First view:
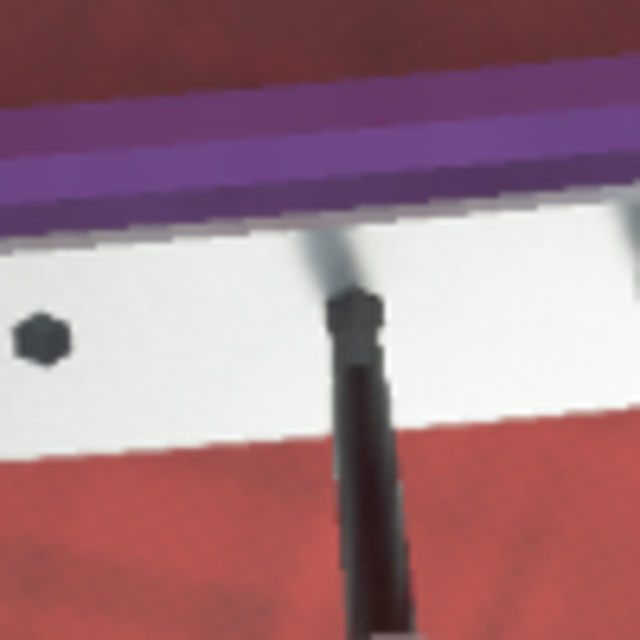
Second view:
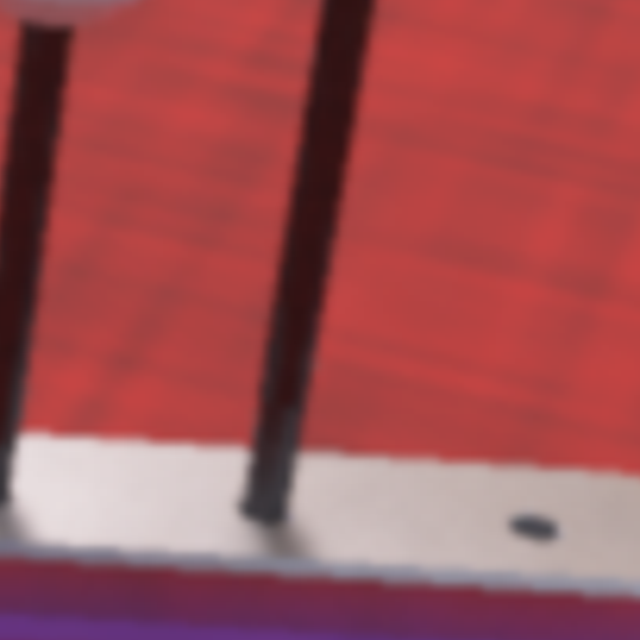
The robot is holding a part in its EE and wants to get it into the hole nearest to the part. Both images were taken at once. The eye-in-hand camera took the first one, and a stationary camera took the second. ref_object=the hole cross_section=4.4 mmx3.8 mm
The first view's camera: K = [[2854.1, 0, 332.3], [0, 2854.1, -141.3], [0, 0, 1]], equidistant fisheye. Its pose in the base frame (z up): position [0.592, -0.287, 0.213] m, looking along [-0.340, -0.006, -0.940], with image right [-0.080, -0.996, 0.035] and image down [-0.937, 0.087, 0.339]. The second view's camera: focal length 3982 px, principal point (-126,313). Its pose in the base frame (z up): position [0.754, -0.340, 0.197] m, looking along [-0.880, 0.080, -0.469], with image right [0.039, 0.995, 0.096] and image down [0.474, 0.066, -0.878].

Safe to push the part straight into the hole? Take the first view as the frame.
Yes. It's lined up and straight, so guide it straight in.
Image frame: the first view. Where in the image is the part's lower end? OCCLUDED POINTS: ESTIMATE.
(352,315)
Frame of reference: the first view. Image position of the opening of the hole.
(354,314)
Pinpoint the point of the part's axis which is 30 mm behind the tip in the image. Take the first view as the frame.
(375,567)
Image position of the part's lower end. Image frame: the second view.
(264,509)
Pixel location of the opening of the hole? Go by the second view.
(262,510)
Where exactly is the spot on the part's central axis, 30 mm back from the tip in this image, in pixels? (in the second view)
(324,149)
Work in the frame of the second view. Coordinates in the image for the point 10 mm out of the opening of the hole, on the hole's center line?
(282,394)
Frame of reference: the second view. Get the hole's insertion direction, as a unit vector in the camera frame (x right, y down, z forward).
[-0.10, 0.88, 0.47]
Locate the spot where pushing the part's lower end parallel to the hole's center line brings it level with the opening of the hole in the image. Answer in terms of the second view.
(264,511)
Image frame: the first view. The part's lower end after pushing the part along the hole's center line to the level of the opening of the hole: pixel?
(352,314)
